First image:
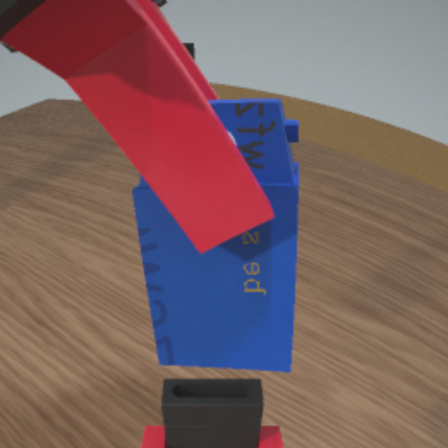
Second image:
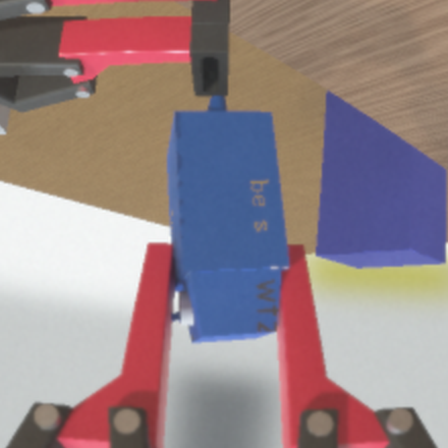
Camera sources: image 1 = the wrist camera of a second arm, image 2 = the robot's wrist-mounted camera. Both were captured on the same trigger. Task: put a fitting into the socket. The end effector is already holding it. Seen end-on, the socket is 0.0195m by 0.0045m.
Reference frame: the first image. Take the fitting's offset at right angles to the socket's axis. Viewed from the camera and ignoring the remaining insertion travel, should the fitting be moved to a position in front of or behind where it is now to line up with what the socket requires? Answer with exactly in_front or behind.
in_front
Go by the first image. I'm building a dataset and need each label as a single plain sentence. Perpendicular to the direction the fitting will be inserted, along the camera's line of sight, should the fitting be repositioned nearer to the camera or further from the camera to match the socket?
It should be repositioned nearer to the camera.
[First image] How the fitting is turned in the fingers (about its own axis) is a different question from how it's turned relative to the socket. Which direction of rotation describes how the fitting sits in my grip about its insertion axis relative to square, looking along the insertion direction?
Clockwise
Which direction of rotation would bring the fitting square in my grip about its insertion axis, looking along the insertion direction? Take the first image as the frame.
Counterclockwise
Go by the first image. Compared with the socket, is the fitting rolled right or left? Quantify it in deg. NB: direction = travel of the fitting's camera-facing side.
9.6° left
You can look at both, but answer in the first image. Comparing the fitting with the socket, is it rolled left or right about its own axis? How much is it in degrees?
9.6° left
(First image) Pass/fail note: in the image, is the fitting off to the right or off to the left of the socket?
Off to the right
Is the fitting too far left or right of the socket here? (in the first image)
right
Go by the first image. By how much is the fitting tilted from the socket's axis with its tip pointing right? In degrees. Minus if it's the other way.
+3.7
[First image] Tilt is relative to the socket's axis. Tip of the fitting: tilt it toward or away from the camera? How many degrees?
Away, 5.2°
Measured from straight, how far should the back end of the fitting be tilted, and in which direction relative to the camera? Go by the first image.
5.2°, toward the camera
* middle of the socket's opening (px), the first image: (212, 390)
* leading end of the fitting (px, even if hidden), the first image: (232, 362)
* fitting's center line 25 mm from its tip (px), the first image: (227, 261)
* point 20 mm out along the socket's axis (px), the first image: (212, 323)
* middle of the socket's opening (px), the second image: (210, 76)
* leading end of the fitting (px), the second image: (213, 112)
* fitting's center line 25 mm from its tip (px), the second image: (220, 205)
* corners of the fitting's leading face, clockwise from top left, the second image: (211, 95), (226, 95), (215, 128), (201, 128)
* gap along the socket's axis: 8.2 mm
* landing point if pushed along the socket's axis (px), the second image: (214, 84)
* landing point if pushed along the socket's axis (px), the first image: (231, 387)
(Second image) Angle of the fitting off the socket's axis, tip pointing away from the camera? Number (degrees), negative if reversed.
+3.7
